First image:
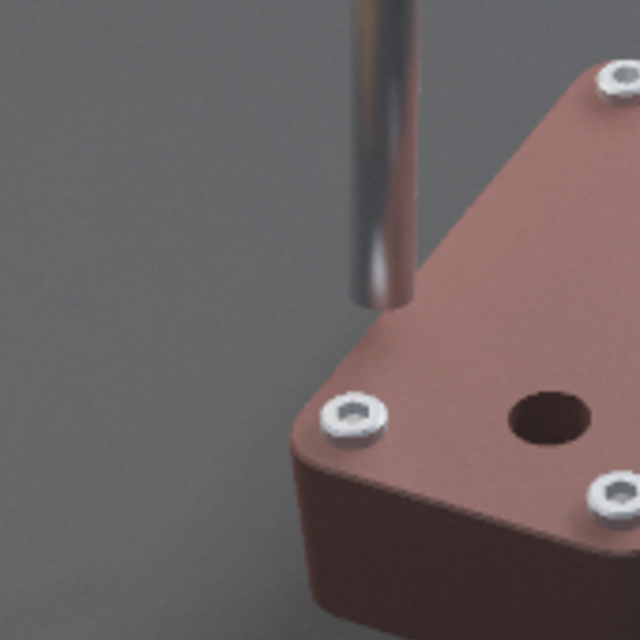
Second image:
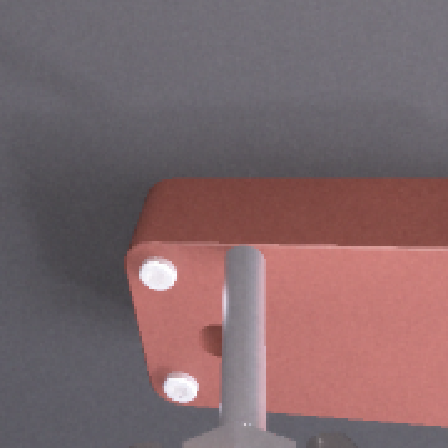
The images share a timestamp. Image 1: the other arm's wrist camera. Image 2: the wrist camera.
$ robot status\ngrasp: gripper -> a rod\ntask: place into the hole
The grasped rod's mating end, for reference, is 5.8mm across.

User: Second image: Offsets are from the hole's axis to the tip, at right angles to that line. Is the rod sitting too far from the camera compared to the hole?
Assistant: No
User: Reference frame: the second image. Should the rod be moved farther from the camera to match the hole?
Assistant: Yes
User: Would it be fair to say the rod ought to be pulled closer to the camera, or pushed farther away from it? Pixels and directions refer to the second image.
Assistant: pushed
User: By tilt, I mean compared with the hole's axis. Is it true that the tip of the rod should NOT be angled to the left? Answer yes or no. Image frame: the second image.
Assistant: yes
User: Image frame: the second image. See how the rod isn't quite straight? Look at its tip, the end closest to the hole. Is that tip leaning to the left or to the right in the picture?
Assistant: Left
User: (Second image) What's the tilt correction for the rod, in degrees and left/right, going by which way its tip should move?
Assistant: 8° right
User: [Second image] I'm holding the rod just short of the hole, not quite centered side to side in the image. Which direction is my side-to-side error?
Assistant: Rightward.
